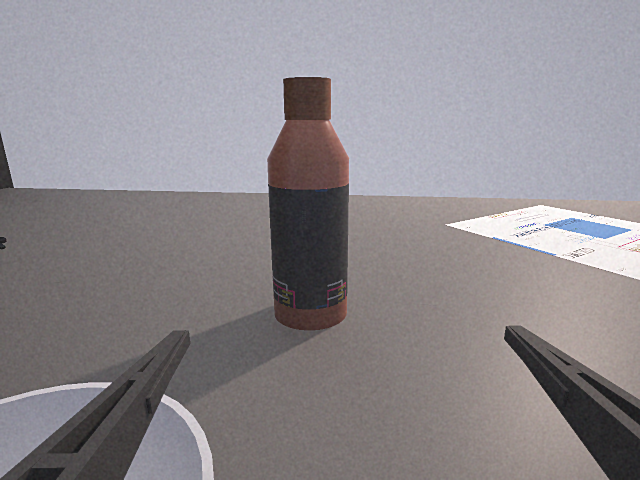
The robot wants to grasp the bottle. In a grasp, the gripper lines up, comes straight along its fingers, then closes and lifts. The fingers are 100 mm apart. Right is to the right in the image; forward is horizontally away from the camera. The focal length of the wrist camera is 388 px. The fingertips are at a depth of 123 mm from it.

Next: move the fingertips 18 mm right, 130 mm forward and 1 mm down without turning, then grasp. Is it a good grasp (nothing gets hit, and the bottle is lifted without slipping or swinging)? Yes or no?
No

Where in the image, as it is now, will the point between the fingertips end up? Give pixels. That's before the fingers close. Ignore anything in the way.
(362, 227)

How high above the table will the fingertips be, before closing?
63 mm
